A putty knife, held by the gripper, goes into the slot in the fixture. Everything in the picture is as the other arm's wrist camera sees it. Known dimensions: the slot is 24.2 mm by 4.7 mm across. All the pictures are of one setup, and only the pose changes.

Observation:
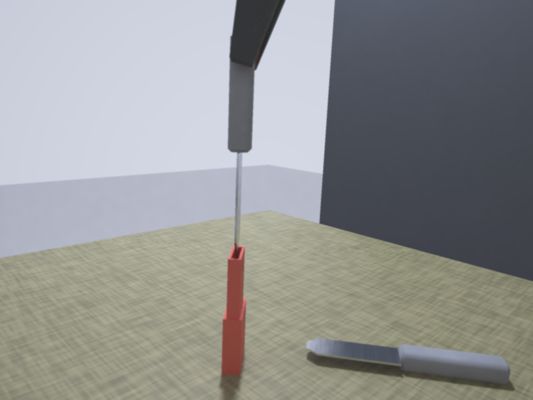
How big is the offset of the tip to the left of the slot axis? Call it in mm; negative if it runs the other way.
0.0
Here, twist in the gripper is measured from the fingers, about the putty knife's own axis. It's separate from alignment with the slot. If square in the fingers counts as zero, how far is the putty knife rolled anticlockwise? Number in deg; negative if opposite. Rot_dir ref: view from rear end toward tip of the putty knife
0
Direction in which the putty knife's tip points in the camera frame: [-0.04, 0.98, 0.20]

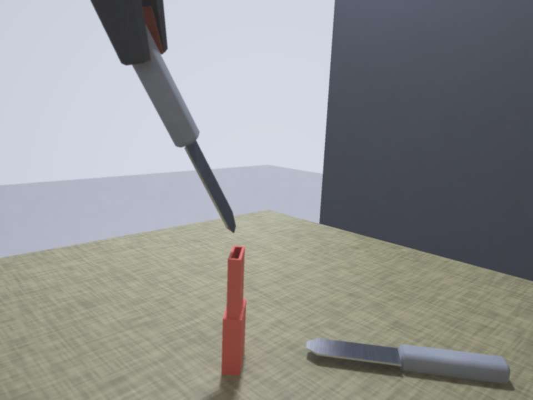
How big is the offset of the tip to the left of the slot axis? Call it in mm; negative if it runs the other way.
+1.7
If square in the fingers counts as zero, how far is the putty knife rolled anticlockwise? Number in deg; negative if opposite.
+5
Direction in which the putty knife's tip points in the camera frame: [0.39, 0.83, 0.40]

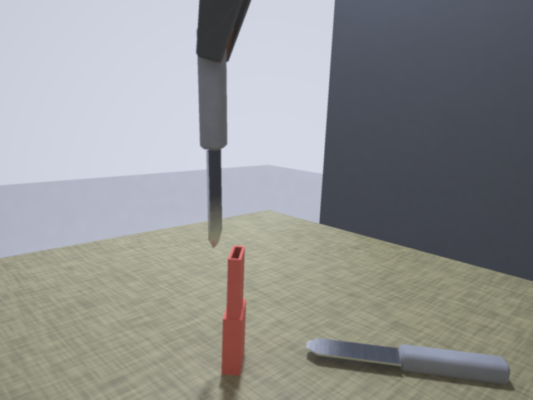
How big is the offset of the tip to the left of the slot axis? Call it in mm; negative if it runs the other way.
+13.8
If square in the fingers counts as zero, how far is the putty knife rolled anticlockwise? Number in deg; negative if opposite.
-12
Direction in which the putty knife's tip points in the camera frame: [-0.02, 0.96, 0.29]
